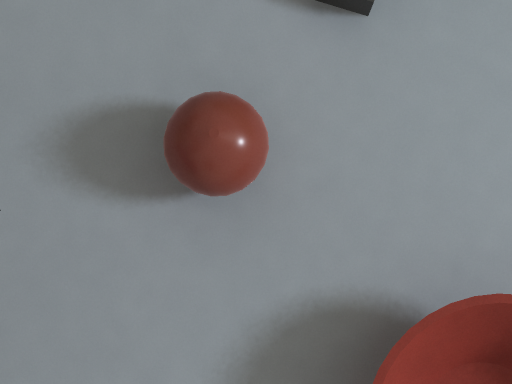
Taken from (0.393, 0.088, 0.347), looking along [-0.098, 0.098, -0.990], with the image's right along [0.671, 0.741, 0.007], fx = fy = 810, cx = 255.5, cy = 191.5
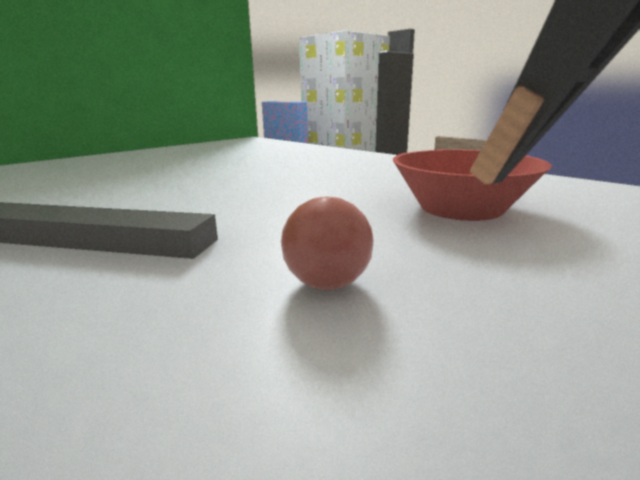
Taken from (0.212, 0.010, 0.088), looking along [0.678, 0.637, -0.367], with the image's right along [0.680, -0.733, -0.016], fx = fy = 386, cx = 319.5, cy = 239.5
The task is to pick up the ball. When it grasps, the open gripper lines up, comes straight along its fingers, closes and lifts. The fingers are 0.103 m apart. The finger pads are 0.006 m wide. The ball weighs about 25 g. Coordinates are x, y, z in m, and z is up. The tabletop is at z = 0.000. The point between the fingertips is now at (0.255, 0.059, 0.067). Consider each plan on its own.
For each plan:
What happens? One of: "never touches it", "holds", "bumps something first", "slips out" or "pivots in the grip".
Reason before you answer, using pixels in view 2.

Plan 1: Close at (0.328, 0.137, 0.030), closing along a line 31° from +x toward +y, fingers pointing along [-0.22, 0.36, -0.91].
Open fingertips: (252, 268) and (314, 193)
Their height above the table: 0.030 m
Way in: clear.
The fingers overlap it by 0.013 m from their tips.
They meet a corner or a slope.
That's too steep for friction to hold.
Answer: slips out

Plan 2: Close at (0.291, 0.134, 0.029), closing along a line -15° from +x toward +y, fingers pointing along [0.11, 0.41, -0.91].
Open fingertips: (82, 283) and (336, 225)
Their height above the table: 0.029 m
Way in: a finger hits the ball at (347, 205).
Answer: bumps something first

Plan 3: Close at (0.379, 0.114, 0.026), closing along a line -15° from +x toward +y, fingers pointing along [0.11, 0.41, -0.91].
Open fingertips: (308, 234) and (459, 199)
Their height above the table: 0.026 m
Way in: a finger hits the ball at (316, 209).
Answer: bumps something first
